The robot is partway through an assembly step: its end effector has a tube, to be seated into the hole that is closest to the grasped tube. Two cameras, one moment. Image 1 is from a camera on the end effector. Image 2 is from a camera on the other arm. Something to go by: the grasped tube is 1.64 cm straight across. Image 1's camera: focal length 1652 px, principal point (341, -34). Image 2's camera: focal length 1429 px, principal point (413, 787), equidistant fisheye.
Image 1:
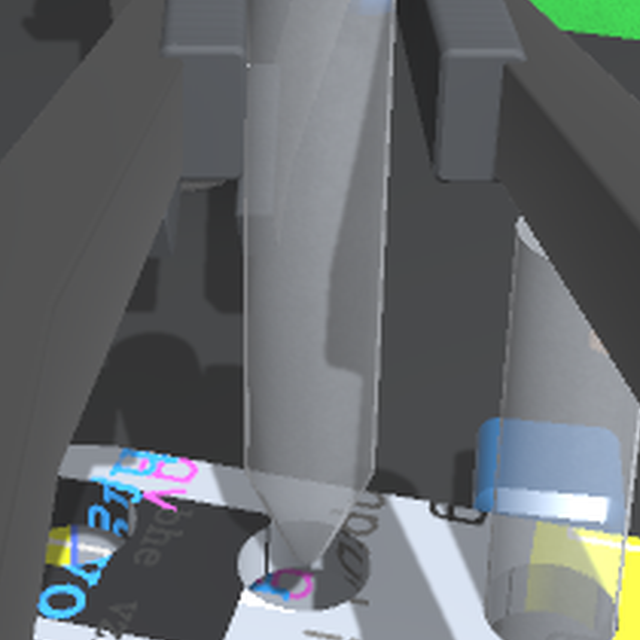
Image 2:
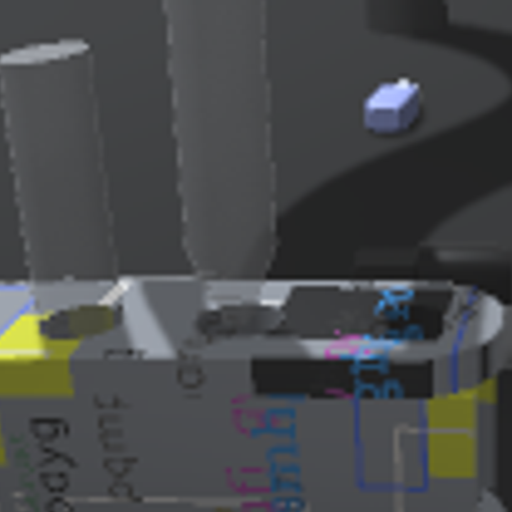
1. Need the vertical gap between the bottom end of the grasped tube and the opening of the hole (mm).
0.3 mm

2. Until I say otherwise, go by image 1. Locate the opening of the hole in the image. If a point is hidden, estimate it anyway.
(304, 564)

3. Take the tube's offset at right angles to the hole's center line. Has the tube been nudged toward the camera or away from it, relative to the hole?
Away from it

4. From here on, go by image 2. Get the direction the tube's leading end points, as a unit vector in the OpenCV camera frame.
[0.03, 0.80, 0.60]

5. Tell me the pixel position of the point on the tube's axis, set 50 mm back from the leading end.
(217, 56)

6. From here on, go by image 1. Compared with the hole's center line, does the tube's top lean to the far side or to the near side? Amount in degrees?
near side, 4°

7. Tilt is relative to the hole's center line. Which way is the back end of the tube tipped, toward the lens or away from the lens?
Toward the lens

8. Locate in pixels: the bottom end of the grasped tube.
(307, 551)

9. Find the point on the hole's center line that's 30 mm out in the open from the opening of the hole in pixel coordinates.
(311, 364)

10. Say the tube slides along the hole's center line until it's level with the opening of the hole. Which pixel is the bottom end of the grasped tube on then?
(307, 553)

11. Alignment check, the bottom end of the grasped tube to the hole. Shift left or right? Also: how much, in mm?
left, 0.3 mm

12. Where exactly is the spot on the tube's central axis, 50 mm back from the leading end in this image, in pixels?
(315, 225)

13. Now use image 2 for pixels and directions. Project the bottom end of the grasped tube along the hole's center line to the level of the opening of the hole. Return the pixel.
(237, 324)

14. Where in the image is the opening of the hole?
(239, 320)

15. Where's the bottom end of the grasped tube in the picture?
(237, 323)

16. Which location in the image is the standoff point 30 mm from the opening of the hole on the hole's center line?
(225, 167)

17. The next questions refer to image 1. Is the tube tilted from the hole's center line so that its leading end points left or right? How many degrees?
right, 1°

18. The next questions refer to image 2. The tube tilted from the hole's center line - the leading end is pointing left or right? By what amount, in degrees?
left, 1°
